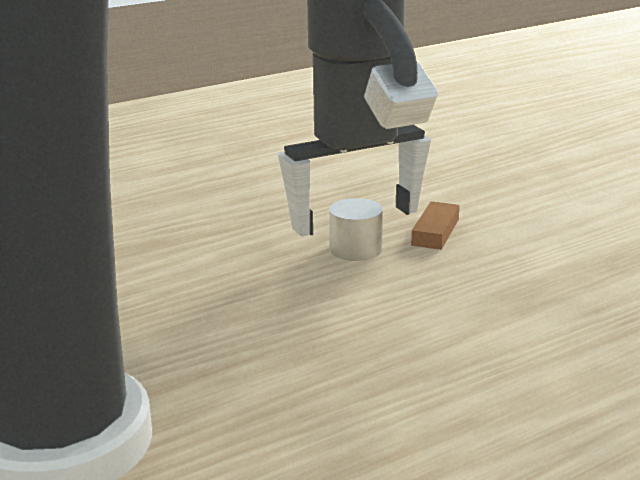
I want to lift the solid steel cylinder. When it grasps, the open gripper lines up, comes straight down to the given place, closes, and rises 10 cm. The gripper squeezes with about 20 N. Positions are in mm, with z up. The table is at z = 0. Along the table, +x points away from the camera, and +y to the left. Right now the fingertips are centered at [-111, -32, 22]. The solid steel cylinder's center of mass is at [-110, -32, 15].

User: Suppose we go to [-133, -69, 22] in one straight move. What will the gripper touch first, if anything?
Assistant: Nothing
